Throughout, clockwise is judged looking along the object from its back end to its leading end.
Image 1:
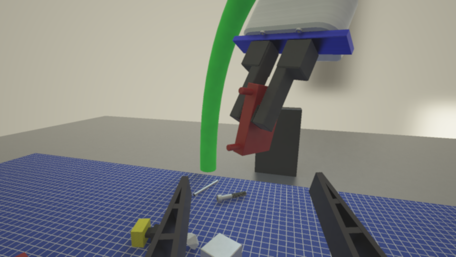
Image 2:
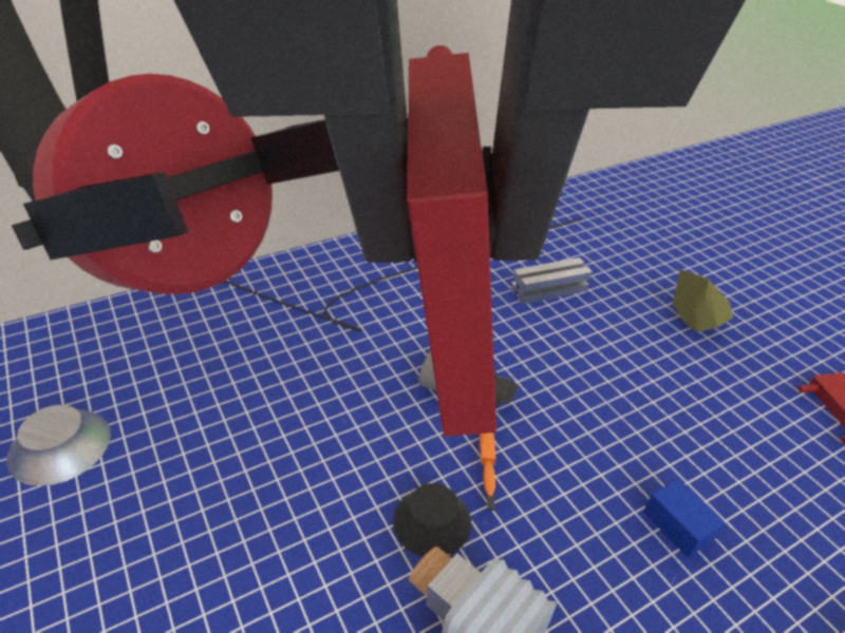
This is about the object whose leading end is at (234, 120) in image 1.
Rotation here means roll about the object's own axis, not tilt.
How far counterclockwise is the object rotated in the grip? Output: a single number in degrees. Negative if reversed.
4
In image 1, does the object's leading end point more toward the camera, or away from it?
Toward
